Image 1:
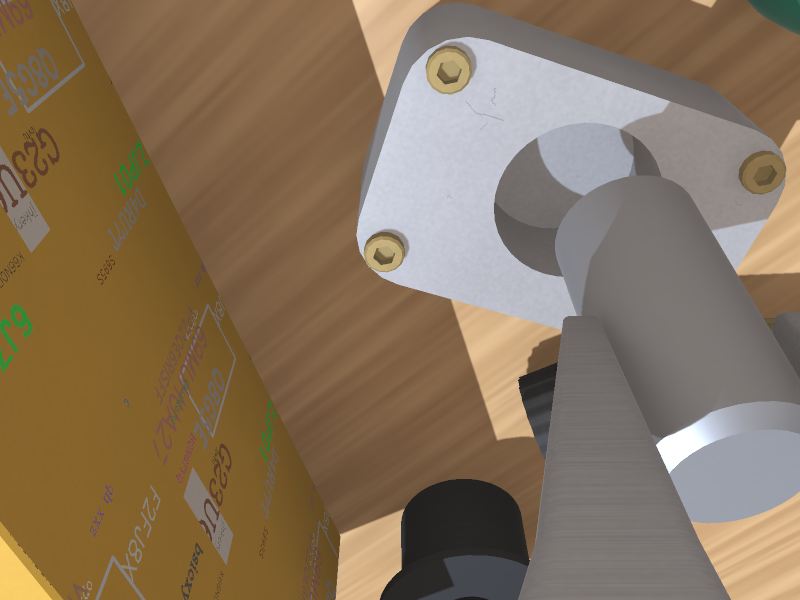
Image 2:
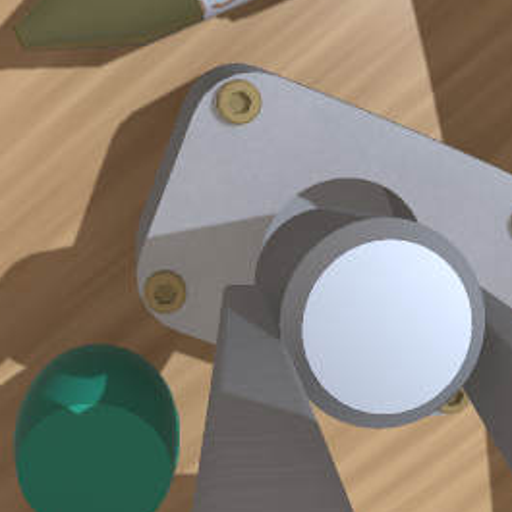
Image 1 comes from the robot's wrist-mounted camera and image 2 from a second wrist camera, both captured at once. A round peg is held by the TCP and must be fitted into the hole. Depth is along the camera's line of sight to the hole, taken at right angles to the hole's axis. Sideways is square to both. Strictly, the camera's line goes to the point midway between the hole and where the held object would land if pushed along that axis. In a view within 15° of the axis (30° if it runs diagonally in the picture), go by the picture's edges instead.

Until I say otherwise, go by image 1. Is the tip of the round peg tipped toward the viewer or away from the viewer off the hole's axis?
toward

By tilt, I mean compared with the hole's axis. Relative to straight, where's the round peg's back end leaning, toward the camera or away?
It's leaning away from the camera.

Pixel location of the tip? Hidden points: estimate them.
[621, 227]

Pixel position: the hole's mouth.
[577, 204]

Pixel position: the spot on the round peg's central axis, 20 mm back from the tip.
[665, 320]

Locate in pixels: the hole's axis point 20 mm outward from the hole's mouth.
[606, 265]

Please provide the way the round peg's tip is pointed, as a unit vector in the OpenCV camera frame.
[-0.08, -0.67, 0.74]

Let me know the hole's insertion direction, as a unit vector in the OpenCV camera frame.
[-0.01, -0.52, 0.85]

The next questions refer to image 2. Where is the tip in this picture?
[325, 280]

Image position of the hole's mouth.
[344, 262]

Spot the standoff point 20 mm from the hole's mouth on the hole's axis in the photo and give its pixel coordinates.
[376, 304]

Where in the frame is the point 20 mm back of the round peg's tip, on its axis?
[347, 296]

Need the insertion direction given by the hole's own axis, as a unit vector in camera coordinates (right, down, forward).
[0.10, -0.28, 0.96]

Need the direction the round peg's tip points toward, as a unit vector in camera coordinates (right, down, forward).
[0.17, -0.09, 0.98]

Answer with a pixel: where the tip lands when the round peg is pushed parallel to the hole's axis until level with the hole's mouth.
[314, 263]

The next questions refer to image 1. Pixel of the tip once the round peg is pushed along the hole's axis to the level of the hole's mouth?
[608, 202]
